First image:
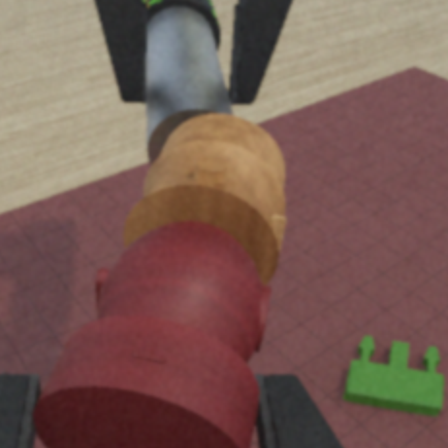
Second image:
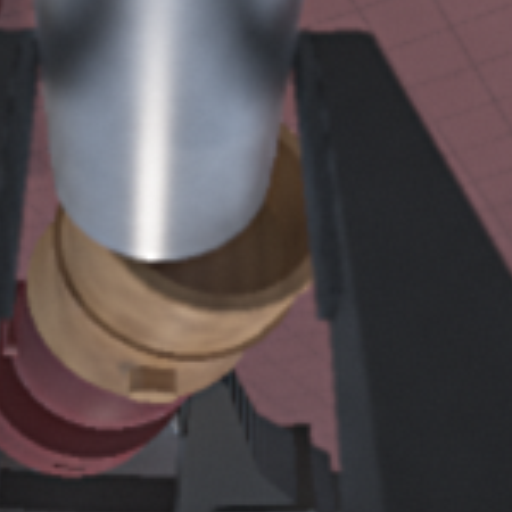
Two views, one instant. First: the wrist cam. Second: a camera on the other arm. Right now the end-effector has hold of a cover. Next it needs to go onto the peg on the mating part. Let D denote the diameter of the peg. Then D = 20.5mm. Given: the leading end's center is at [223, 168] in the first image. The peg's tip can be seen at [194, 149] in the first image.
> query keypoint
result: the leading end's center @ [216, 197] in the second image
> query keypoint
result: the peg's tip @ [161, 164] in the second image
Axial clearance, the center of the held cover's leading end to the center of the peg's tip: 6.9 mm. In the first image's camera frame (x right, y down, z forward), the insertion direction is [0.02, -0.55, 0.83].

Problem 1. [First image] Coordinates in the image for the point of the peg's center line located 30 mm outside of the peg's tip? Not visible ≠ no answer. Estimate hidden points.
[206, 243]
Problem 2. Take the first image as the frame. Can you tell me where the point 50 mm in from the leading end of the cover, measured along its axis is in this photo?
[167, 355]
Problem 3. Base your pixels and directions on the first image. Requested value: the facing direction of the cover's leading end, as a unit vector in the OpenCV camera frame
[0.29, -0.52, 0.80]
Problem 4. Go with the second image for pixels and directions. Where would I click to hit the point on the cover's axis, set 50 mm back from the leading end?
[95, 353]
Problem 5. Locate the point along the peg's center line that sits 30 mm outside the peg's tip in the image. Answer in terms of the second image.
[156, 283]
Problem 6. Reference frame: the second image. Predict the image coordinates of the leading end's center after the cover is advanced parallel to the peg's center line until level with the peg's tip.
[220, 165]
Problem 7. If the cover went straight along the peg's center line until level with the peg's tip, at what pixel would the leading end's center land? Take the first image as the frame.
[219, 149]
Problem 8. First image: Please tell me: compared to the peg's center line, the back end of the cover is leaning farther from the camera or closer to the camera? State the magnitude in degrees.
closer, 4 deg
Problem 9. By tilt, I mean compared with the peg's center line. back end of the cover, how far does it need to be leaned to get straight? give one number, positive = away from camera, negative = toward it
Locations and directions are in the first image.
+4°
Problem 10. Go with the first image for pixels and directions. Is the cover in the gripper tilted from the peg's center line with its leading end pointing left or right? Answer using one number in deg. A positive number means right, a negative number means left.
15
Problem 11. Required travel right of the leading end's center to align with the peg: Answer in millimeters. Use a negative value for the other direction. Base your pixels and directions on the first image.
-5.4
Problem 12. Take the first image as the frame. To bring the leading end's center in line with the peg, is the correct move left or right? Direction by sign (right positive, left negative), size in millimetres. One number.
-5.4
